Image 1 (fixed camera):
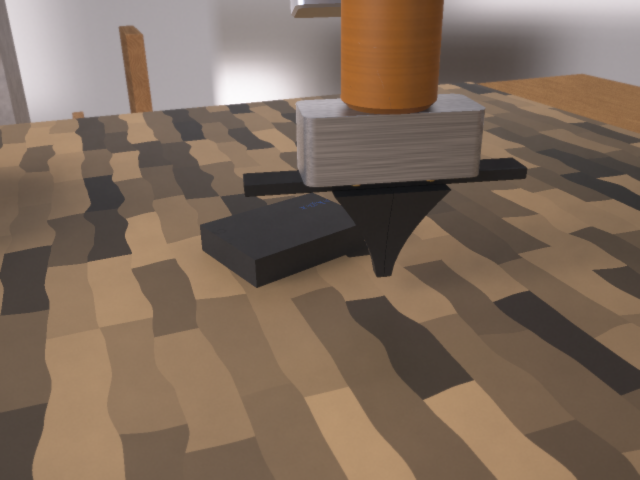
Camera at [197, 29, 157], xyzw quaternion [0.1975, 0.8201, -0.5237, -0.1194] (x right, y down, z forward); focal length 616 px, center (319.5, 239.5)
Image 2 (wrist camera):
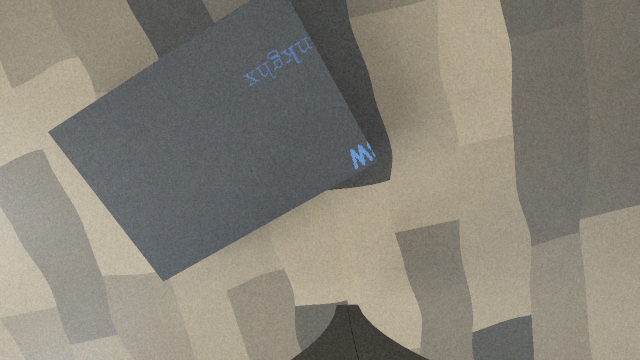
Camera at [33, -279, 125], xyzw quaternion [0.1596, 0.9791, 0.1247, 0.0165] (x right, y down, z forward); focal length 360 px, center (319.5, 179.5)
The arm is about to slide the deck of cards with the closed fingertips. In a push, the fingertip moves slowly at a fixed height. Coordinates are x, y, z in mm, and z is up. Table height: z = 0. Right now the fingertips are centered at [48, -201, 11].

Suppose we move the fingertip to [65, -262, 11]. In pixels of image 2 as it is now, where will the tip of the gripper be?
[241, 172]

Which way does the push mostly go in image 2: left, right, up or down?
up

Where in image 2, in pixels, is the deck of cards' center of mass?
[222, 142]

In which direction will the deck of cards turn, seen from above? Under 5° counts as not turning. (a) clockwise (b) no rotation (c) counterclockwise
b

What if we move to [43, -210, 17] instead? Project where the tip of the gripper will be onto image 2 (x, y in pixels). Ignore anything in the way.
[353, 296]

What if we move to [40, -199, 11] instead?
[368, 311]
